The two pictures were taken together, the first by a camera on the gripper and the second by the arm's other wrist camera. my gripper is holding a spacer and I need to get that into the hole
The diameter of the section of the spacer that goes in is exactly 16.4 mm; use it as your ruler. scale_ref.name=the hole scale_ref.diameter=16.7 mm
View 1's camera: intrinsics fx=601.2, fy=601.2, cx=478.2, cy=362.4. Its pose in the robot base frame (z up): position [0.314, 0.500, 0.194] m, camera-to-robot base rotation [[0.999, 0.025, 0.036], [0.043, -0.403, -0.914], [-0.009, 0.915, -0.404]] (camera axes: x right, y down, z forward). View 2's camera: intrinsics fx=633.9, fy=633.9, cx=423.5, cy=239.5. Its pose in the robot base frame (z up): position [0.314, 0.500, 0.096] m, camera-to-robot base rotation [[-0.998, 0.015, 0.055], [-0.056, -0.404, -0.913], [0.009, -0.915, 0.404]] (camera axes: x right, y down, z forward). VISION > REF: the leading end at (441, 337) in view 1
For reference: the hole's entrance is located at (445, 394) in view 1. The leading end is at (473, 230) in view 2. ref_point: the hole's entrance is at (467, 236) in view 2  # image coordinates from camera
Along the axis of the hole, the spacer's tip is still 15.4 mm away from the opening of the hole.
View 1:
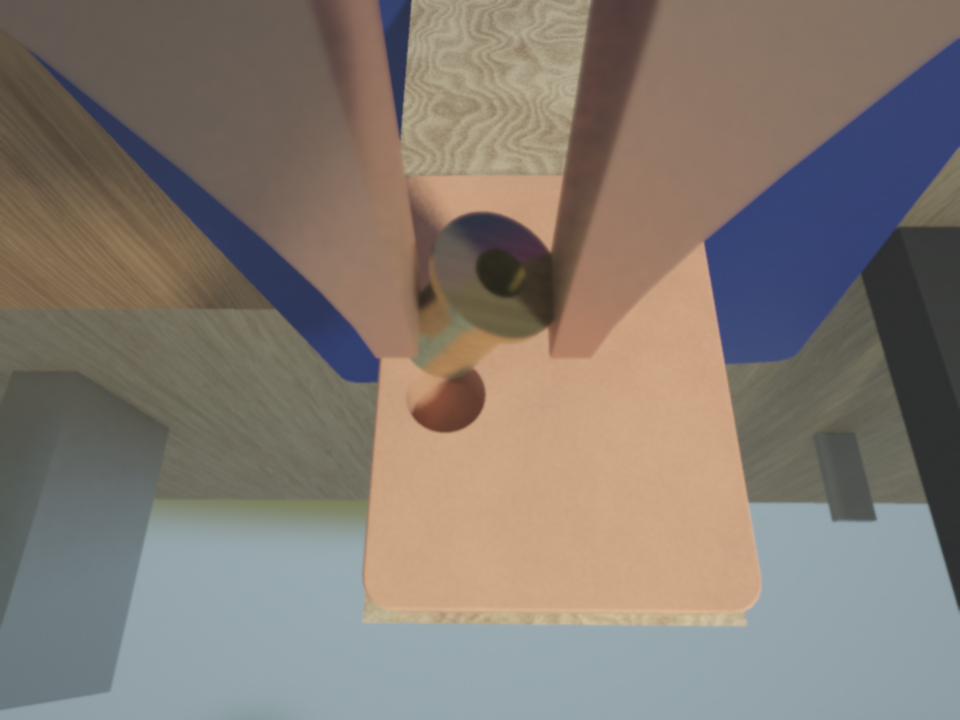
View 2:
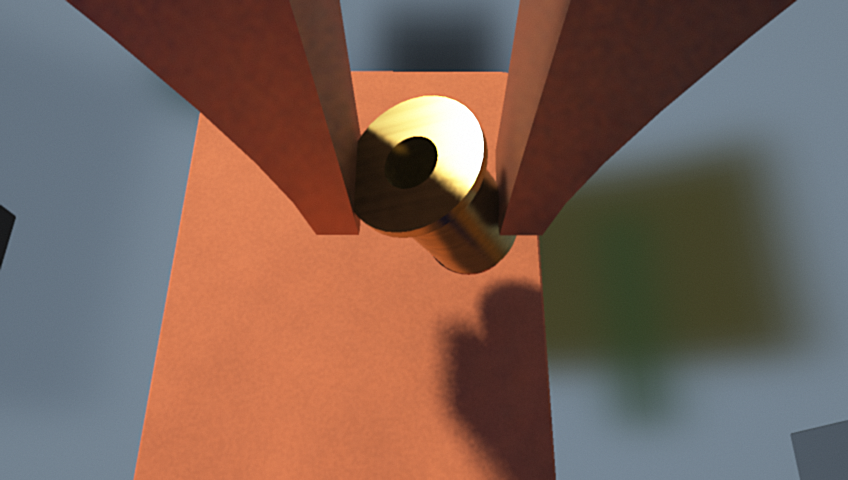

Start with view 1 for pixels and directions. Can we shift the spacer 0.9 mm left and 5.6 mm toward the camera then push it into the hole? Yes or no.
No. Swing the spacer's rear end 24° left and 5° away from the camera, pivoting on its leading end. Then make that move, and push it straight in.
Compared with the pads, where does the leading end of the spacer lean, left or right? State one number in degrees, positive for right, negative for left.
-25
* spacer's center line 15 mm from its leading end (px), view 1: (473, 302)
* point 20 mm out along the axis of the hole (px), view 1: (439, 354)
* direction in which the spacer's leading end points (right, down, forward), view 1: [-0.41, 0.36, 0.84]
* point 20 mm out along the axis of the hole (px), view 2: (474, 189)
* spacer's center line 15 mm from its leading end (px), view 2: (439, 193)
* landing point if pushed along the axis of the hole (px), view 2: (468, 262)
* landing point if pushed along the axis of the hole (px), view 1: (446, 369)
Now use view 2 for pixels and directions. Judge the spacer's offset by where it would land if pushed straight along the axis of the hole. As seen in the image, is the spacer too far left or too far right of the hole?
Too far right
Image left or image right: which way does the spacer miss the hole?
Image right
